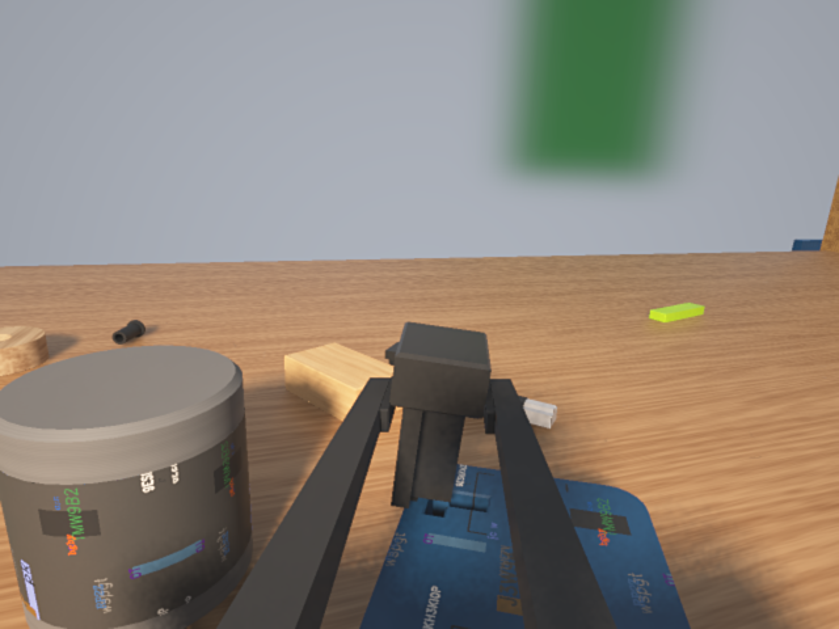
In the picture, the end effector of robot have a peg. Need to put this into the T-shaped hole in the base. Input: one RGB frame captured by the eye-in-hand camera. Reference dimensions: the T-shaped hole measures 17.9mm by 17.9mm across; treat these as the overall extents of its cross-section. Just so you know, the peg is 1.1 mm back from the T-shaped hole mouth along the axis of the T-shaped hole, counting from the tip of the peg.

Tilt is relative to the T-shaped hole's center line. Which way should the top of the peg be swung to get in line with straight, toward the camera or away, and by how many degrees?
Away from the camera, 3.9°

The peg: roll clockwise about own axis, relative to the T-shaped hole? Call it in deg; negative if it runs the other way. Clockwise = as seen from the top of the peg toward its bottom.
-7.5

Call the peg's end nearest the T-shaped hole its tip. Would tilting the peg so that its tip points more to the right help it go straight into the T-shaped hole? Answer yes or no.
yes

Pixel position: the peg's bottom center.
(422, 491)

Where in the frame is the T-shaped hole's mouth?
(458, 499)

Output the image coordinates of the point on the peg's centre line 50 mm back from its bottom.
(444, 342)

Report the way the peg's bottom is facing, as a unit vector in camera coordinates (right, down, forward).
[-0.12, 0.93, 0.34]

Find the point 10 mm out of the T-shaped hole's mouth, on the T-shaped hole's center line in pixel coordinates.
(460, 470)

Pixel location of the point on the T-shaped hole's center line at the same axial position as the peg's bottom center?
(458, 496)

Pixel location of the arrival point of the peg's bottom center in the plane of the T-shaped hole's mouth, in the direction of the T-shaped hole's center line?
(422, 494)
